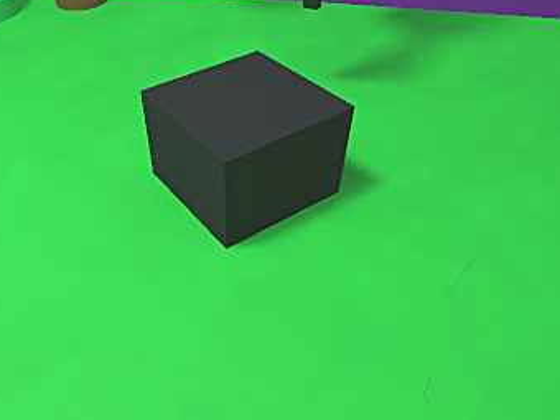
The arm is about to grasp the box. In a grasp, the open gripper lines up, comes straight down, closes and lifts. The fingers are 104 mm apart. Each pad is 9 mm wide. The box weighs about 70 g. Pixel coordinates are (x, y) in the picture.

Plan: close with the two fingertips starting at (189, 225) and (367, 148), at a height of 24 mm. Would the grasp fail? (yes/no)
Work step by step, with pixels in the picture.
Way in: clear.
The fingers overlap it by 27 mm from their tips.
Width at the pads: 72 mm
Once gripped, the pads press on it head-on.
Weight: about 70 g
Center of mass: (243, 143), 37 mm horizontally from the middle of where it's gripped
The pads can hold that.
Answer: no
